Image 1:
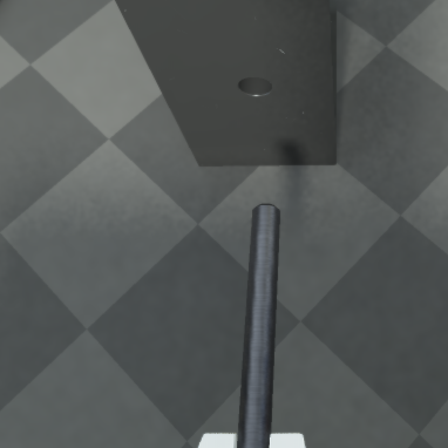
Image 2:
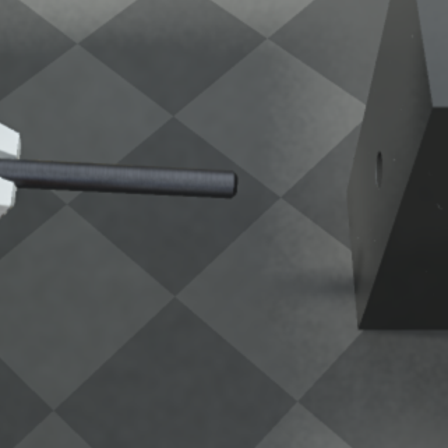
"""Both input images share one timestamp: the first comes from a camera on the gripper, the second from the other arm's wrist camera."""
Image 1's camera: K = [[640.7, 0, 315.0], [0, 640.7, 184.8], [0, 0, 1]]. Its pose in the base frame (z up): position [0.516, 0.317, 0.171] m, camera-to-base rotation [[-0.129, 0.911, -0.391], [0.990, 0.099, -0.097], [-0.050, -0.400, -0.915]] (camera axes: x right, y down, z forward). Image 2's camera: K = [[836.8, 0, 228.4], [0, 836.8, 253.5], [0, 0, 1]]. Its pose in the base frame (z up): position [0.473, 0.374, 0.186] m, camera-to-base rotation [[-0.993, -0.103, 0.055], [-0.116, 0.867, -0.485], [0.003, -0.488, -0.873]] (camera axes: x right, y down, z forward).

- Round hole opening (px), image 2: [378, 169]
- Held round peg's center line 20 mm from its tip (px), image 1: [260, 329]
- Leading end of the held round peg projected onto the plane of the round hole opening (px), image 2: [380, 184]
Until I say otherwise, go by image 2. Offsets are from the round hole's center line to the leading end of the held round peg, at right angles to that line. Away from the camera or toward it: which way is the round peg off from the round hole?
toward
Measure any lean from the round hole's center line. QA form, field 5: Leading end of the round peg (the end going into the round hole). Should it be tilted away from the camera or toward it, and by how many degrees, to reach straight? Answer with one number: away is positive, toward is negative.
-5°
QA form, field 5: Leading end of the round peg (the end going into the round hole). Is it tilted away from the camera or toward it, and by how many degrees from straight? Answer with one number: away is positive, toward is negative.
5°
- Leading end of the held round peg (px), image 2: [236, 184]
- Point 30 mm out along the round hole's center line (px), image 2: [192, 169]
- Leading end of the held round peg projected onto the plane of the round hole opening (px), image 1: [272, 86]
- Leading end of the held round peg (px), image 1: [266, 207]
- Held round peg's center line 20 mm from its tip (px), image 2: [109, 178]
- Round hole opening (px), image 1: [255, 86]
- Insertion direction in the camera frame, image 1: [0.01, -0.92, 0.40]
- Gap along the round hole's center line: 23 mm
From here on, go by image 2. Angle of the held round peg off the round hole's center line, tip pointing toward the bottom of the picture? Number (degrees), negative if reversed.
3
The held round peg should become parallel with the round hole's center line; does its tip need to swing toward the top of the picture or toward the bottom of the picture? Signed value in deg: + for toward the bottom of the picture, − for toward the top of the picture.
-3
